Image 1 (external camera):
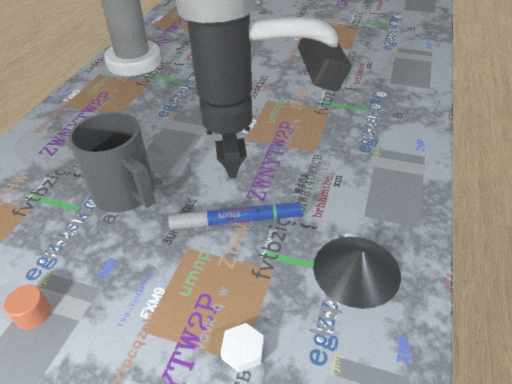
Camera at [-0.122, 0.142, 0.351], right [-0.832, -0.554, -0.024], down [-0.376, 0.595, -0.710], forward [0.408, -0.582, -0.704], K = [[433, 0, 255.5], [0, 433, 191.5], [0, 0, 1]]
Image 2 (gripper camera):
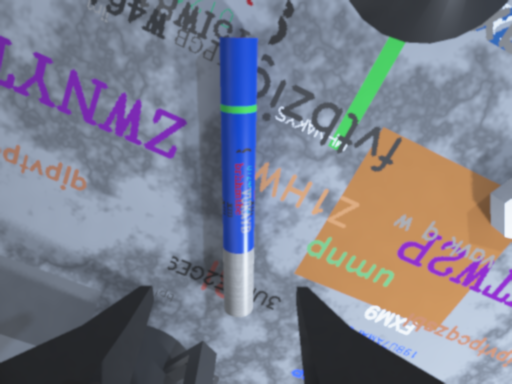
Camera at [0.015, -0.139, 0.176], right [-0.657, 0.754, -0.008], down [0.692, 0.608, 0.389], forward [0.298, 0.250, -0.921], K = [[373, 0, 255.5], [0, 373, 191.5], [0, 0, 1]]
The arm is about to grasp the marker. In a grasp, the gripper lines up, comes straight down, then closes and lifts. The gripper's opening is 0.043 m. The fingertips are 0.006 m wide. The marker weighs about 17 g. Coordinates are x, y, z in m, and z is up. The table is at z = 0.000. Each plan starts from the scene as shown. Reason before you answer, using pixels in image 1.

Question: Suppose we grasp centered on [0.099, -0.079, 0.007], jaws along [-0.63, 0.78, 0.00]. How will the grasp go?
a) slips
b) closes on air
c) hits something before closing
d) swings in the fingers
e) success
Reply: Open fingertips: [205, 205] and [206, 235]
Their height above the table: 0.007 m
Way in: clear.
The fingers overlap it by 0.009 m from their tips.
Width at the pads: 0.015 m
Once gripped, the pads press on it head-on.
Weight: about 17 g
Center of mass: [235, 215], 0.030 m horizontally from the middle of where it's gripped
The pads can hold that.
Answer: e

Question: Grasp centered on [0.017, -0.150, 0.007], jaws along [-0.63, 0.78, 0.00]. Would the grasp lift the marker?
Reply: Open fingertips: [302, 194] and [309, 223]
Their height above the table: 0.007 m
Way in: clear.
Between the pads: nothing. They close 0.004 m to the side of it.
Answer: No

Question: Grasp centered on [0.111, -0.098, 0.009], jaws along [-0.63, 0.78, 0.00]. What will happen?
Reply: Open fingertips: [207, 189] and [208, 217]
Their height above the table: 0.009 m
Way in: a finger hits the marker at [206, 213].
Answer: A finger hits the marker on the way in.

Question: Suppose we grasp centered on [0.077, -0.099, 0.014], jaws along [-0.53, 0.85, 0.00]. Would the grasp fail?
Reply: Open fingertips: [232, 226] and [235, 197]
Their height above the table: 0.014 m
Way in: clear.
The fingers overlap it by 0.002 m from their tips.
They meet a corner or a slope.
That's too steep for friction to hold.
Answer: Yes.
